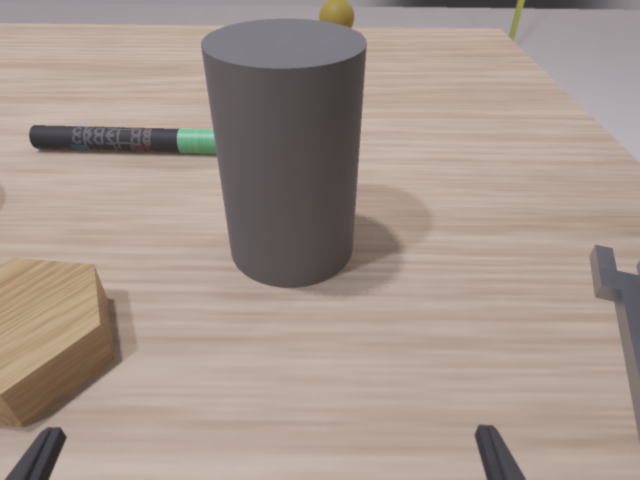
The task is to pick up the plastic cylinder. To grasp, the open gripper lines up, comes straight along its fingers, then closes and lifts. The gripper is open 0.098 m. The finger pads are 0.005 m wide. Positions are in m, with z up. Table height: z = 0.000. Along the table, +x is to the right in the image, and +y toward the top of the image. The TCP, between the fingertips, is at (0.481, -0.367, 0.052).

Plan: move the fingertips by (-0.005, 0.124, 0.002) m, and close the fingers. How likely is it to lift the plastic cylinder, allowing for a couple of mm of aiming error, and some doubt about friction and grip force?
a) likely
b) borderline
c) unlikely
a

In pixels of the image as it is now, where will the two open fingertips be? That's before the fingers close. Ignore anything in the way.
(170, 161) and (392, 161)

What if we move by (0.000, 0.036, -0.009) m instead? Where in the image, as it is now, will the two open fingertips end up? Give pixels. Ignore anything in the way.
(124, 335) and (439, 334)

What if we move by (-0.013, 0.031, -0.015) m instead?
(79, 360) and (396, 359)

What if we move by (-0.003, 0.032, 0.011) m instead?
(91, 301) and (445, 300)

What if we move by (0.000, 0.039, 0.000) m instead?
(119, 308) and (442, 307)
